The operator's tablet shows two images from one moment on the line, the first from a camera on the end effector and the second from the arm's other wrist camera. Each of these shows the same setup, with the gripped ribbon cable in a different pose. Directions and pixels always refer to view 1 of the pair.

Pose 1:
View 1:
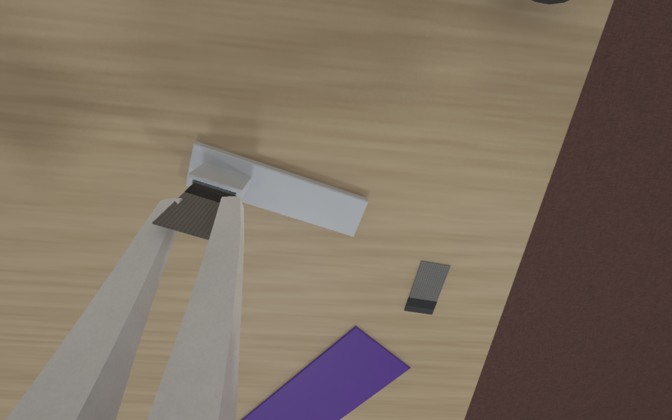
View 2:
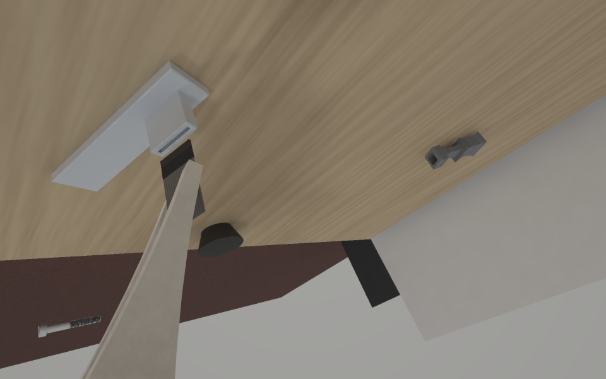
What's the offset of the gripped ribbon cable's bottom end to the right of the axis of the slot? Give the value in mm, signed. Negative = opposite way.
+2
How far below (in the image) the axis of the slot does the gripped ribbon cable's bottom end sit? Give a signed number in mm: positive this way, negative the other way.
0
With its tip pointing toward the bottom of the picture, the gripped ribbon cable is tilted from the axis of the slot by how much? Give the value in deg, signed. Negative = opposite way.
-2.8
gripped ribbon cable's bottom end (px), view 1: (215, 190)
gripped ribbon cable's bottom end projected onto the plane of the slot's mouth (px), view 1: (218, 187)
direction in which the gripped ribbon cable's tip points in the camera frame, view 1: [-0.03, -0.42, 0.91]

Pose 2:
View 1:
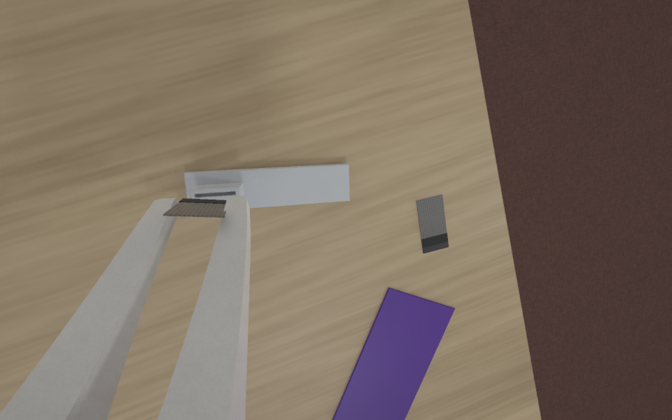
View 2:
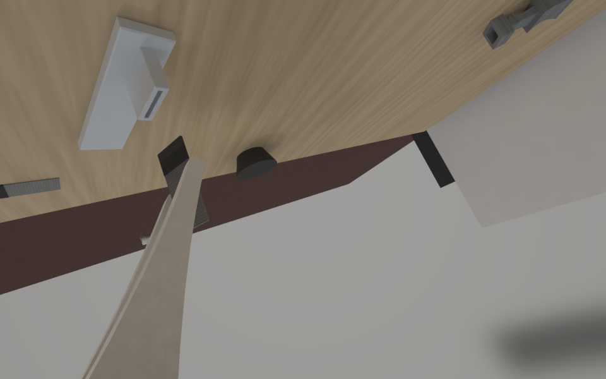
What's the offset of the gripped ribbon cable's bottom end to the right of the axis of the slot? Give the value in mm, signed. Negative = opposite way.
0
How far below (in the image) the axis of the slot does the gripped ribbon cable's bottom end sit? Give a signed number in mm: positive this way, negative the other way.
0
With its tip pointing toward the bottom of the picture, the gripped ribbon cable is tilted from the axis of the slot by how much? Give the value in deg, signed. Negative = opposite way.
+0.9
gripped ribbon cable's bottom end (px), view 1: (206, 200)
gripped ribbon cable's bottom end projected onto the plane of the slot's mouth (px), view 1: (214, 193)
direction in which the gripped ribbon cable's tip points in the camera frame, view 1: [-0.27, -0.17, 0.95]

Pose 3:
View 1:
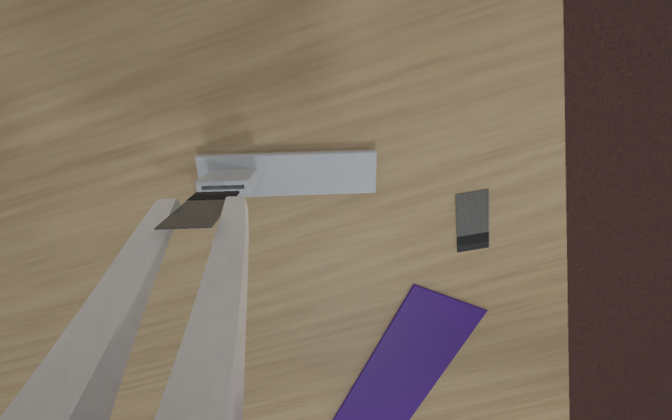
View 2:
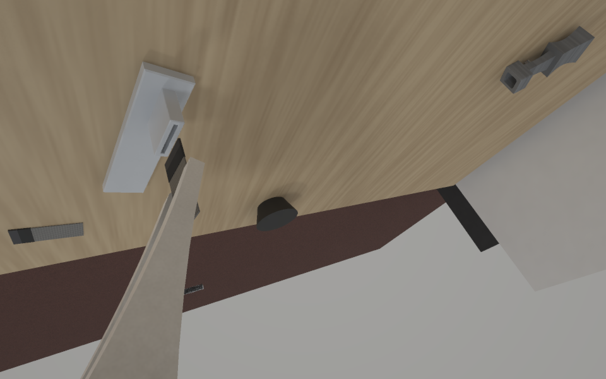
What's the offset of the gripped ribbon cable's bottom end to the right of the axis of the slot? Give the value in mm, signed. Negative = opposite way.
0
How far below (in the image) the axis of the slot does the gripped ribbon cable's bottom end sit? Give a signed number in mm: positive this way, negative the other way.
0
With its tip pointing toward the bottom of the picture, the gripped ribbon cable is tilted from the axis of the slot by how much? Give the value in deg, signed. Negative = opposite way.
0.0
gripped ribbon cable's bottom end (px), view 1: (217, 192)
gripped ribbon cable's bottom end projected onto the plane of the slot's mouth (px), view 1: (222, 187)
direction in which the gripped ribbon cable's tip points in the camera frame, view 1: [-0.03, -0.37, 0.93]
